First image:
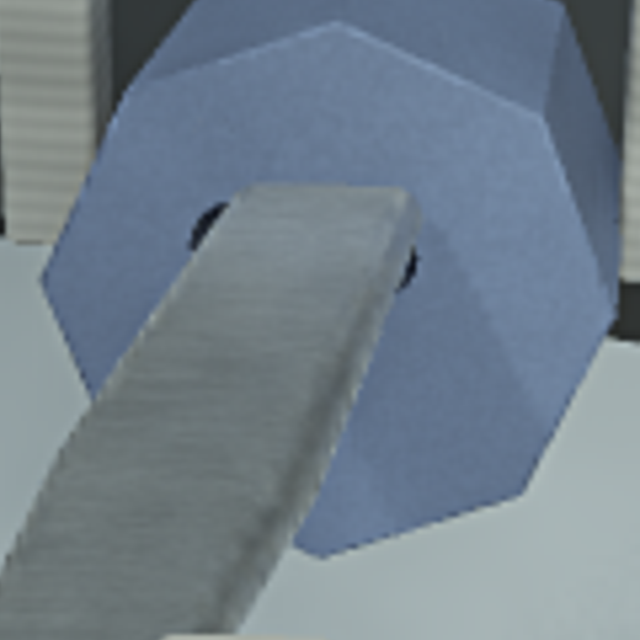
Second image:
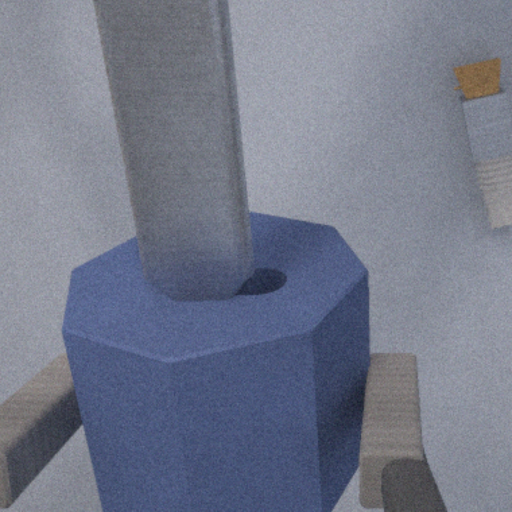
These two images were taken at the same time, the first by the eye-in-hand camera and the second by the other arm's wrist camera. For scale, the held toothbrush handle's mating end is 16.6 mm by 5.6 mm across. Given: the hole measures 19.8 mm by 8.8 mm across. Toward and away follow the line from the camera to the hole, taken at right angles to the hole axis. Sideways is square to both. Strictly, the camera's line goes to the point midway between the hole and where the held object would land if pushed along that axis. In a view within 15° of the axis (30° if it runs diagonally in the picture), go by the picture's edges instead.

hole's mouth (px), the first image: [304, 252]
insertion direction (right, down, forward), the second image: [0.00, 0.93, 0.36]
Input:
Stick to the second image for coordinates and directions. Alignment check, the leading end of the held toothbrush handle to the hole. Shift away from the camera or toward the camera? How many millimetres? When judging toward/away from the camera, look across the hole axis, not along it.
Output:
away, 3.7 mm
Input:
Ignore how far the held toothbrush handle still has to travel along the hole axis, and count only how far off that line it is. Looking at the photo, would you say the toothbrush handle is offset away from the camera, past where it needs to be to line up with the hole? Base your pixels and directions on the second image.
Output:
No
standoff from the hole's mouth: 0.3 mm
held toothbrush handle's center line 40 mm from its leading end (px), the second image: [166, 34]
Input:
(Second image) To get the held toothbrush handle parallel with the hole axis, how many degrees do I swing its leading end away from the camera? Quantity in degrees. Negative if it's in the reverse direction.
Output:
-3
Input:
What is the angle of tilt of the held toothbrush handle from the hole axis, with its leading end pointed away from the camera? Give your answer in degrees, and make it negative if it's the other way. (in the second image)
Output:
+3
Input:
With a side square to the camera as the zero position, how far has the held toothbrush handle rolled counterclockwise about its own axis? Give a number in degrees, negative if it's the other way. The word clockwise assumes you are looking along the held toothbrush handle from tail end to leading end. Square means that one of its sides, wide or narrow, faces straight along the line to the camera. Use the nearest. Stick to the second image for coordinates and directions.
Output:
-18
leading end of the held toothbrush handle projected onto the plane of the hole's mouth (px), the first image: [332, 202]
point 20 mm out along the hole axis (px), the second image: [213, 165]
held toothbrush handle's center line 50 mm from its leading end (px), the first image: [220, 412]
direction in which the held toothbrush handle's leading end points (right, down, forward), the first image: [-0.01, -0.19, 0.98]
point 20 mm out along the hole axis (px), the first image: [265, 341]
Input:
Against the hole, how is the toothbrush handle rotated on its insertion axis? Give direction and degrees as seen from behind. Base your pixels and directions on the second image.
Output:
Anticlockwise 2°
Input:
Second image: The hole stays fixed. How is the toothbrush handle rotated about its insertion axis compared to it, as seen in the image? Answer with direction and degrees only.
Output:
counterclockwise 2 degrees
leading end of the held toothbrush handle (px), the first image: [332, 203]
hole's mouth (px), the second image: [226, 281]
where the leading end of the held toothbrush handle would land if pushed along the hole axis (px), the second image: [203, 296]
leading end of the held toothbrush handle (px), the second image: [203, 294]
